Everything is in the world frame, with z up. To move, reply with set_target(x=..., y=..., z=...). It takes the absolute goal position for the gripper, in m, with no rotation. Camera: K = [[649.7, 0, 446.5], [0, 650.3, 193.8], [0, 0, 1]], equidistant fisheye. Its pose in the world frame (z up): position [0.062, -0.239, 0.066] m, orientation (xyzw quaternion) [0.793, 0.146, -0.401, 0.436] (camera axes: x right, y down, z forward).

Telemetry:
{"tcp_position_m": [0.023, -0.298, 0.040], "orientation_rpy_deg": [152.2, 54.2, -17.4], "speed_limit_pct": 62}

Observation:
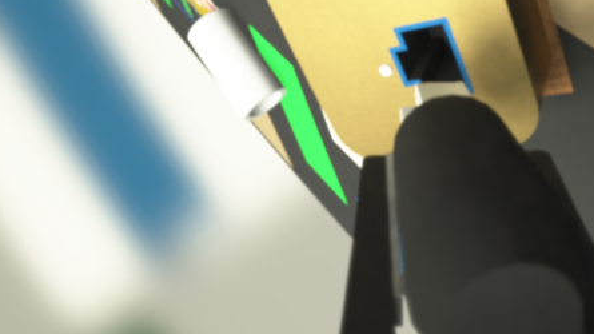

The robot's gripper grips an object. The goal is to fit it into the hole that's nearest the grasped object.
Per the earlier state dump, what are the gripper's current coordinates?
[0.023, -0.298, 0.040]
